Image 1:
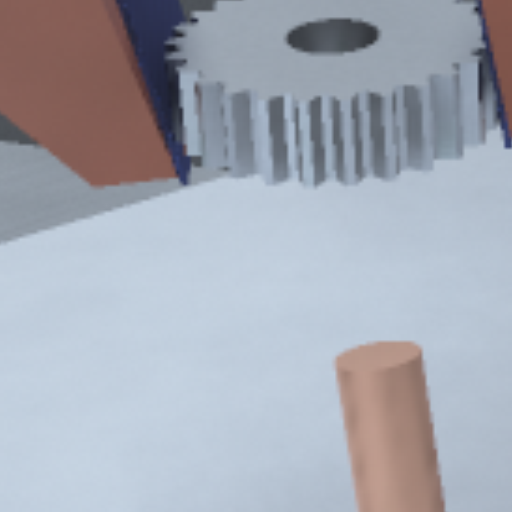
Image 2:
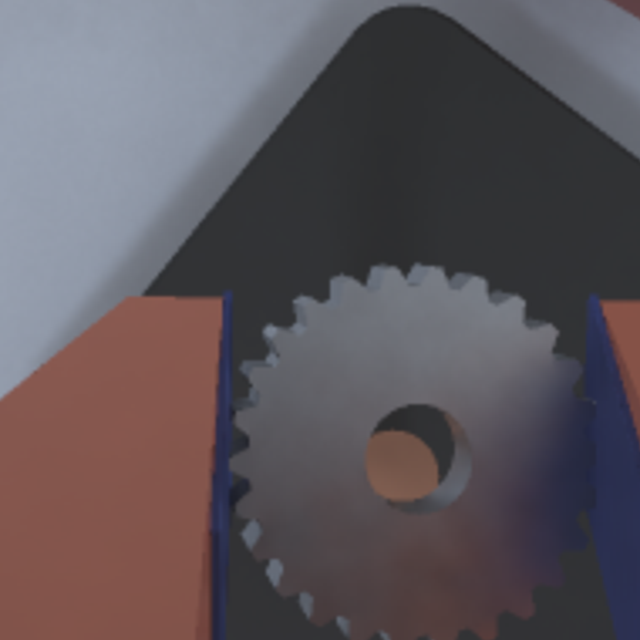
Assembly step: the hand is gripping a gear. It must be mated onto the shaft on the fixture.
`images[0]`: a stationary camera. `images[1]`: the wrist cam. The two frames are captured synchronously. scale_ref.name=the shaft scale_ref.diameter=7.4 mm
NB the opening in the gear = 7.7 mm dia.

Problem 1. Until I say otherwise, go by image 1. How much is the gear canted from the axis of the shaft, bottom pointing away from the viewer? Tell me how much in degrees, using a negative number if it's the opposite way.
11
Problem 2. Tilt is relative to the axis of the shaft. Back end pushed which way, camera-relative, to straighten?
Away from the camera.
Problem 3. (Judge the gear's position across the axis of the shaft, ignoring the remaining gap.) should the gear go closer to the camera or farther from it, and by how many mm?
closer to the camera, 0.8 mm
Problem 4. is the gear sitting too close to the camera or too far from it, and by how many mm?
too far from the camera, 0.8 mm
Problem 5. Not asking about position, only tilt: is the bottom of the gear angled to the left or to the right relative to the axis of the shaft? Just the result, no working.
Left
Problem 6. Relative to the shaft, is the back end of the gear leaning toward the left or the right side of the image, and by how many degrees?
Toward the right side, 4 degrees
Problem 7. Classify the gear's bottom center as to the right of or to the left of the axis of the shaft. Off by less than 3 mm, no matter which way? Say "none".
none
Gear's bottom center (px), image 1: (338, 117)
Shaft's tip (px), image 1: (377, 355)
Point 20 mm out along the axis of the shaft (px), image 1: (343, 129)
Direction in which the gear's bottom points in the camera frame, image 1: [0.00, 0.91, 0.42]
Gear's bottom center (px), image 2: (403, 447)
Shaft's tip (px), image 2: (393, 476)
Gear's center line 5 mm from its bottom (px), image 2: (413, 455)
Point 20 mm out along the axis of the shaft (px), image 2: (407, 459)
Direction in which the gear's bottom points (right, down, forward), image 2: [-0.09, 0.13, 0.99]
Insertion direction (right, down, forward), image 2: [0.00, 0.30, 0.95]
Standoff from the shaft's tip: 20.8 mm
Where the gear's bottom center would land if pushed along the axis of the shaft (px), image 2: (389, 466)
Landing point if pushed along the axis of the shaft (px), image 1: (374, 352)
